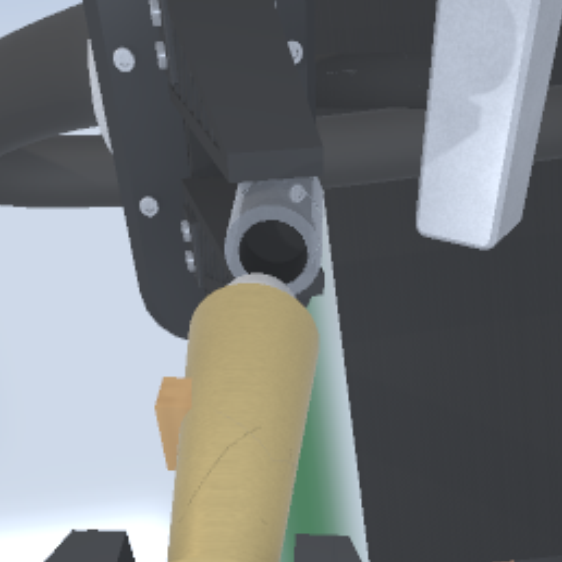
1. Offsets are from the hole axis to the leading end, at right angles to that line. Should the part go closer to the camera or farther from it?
Farther

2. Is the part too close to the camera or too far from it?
Too close

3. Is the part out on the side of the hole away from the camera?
No

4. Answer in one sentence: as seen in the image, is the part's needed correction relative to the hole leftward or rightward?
Its needed correction is rightward.
